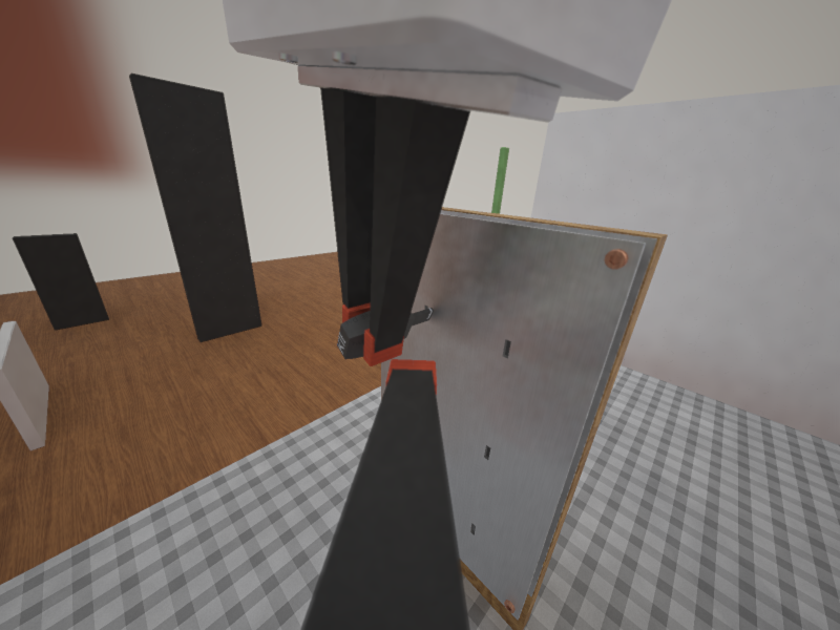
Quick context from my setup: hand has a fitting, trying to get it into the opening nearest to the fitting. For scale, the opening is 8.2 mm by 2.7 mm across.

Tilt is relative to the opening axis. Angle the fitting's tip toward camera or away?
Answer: away
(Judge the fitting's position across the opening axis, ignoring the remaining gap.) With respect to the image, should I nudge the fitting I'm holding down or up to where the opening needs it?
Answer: up
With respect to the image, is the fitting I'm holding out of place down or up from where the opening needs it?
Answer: down
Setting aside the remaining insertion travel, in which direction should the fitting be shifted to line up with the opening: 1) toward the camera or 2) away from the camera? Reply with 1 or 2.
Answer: 2
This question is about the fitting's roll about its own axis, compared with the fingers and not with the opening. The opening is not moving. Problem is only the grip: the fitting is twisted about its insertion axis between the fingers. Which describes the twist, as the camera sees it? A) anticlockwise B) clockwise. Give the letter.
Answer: B
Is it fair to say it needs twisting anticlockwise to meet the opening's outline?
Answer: Yes
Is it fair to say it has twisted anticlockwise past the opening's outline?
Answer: No
